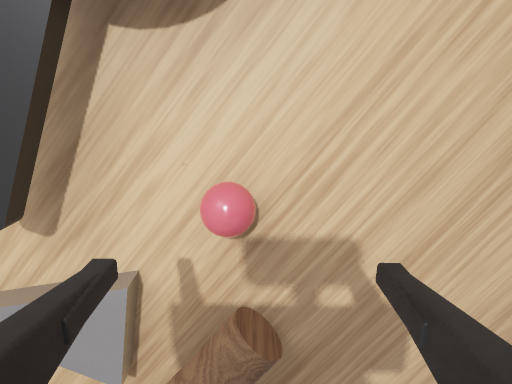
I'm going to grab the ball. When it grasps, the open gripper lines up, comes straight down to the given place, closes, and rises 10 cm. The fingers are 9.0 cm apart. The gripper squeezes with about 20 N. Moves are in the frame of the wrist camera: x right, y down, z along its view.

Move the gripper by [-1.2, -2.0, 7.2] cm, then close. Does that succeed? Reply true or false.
true
